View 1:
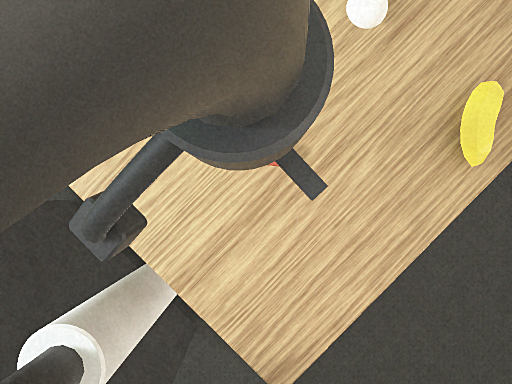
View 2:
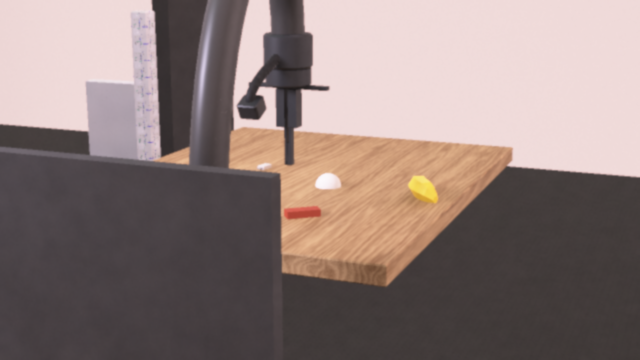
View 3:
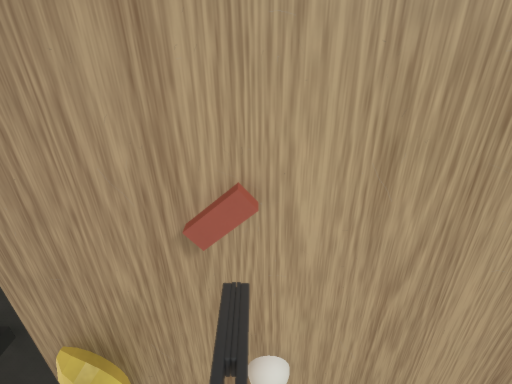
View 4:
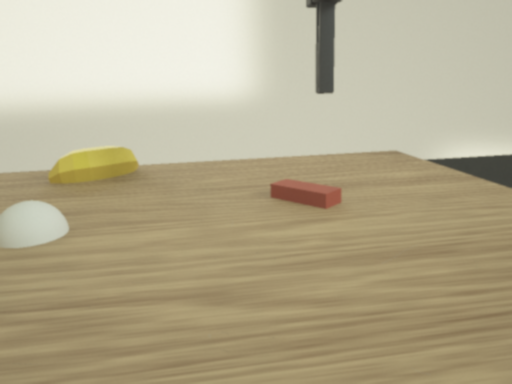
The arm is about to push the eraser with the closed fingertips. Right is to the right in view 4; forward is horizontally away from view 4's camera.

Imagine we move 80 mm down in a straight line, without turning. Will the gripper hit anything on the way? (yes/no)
yes
